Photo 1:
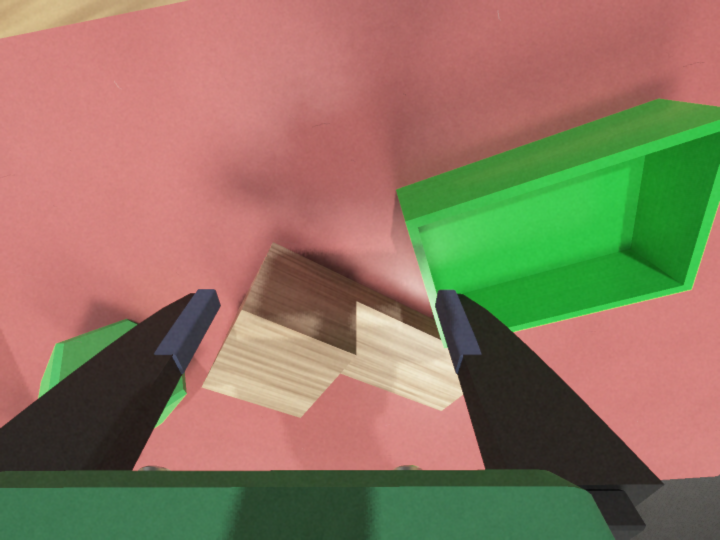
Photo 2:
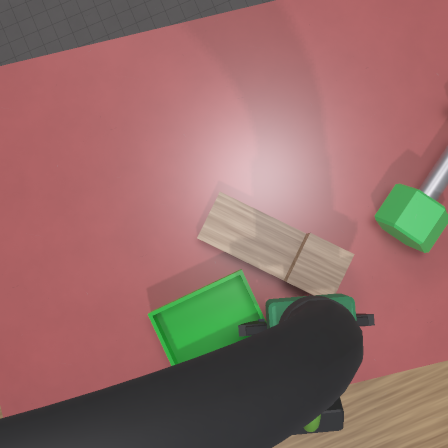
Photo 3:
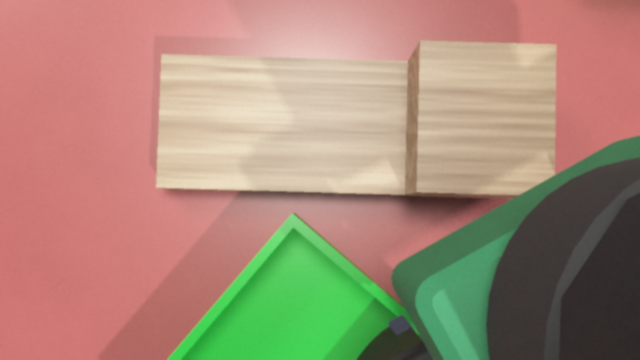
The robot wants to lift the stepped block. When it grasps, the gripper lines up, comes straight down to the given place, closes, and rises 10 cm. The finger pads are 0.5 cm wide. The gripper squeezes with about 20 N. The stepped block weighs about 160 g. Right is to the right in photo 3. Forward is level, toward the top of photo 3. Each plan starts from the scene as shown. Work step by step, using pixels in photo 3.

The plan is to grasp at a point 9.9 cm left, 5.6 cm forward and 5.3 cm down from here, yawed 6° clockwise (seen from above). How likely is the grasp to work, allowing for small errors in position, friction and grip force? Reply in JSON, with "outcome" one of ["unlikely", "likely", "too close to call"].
Open fingertips: (165, 170) and (320, 104)
Their height above the table: 1.0 cm
Way in: a finger hits the stepped block at (325, 108).
Answer: {"outcome": "unlikely"}

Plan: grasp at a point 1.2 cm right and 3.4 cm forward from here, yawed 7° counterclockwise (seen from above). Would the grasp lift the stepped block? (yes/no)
Open fingertips: (447, 240) and (610, 121)
Their height above the table: 6.2 cm
Way in: clear.
Between the pads: nothing. They close 0.8 cm short of it.
Answer: no
